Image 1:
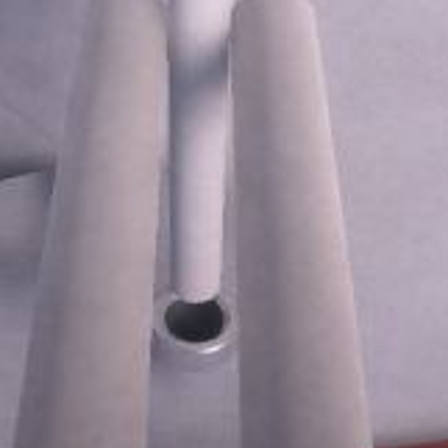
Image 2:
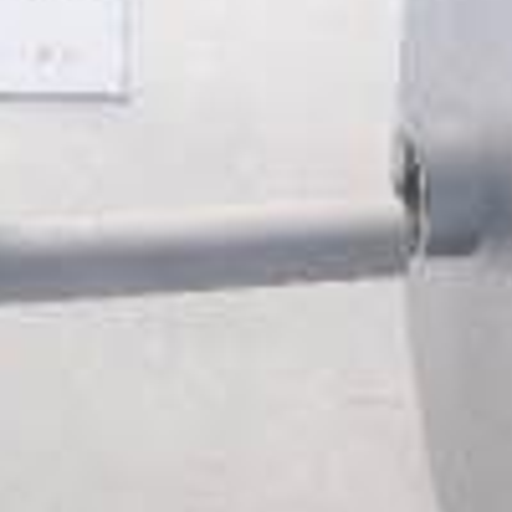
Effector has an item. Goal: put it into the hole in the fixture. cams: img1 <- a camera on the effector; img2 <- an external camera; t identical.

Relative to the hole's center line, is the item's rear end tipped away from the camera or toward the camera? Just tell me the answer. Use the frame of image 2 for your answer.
toward

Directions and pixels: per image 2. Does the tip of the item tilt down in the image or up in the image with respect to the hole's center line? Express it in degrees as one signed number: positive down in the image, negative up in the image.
0

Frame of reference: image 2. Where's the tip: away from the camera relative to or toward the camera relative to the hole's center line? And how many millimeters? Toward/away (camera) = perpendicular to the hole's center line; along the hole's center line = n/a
away, 4.2 mm

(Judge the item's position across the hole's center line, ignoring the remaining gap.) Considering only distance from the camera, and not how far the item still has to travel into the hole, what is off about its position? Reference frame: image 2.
It is too far from the camera

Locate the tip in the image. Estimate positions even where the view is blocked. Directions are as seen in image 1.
[195, 283]

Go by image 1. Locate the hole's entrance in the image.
[194, 315]

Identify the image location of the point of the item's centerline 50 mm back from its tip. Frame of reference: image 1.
[198, 48]

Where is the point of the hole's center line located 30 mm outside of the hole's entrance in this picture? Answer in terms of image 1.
[200, 186]

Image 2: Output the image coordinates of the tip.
[398, 236]

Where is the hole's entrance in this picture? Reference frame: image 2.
[407, 185]

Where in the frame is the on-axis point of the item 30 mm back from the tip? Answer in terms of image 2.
[99, 257]

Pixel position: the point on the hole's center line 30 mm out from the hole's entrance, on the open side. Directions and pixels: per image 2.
[103, 207]

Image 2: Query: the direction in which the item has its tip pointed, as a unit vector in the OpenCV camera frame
[0.97, -0.06, 0.23]

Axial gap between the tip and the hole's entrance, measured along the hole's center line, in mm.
0.3 mm

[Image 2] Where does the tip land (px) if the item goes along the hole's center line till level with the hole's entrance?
[401, 236]

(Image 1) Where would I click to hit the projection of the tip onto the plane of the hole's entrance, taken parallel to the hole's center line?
[195, 284]

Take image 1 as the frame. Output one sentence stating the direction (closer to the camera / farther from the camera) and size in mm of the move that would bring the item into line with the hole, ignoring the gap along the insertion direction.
Move it 6.4 mm closer to the camera.

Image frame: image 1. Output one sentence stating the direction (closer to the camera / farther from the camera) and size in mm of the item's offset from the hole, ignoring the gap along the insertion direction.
The item is 6.4 mm farther from the camera.

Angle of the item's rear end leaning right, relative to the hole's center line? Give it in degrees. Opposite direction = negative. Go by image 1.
-1

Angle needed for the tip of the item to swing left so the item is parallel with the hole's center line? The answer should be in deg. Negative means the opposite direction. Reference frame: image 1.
+1
